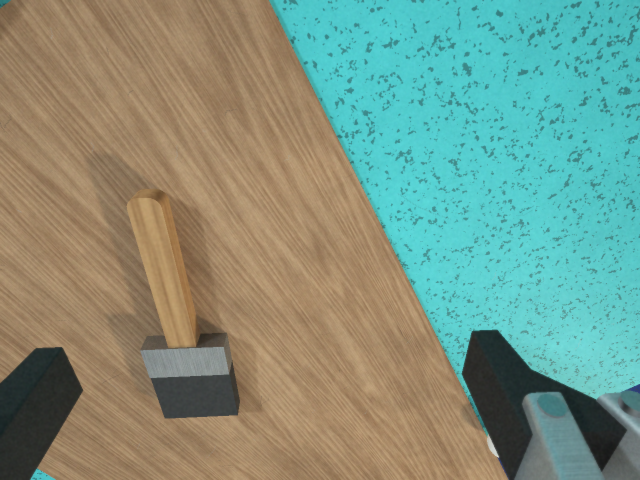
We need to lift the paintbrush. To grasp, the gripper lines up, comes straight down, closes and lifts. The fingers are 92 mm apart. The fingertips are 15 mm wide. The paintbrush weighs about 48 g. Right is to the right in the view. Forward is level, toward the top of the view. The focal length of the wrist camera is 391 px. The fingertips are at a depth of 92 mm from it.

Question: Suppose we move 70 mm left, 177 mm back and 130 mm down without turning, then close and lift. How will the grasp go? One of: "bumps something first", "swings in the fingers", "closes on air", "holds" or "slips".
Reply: holds

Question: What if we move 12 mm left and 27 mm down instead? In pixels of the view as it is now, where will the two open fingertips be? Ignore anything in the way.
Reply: (78, 297) and (392, 285)
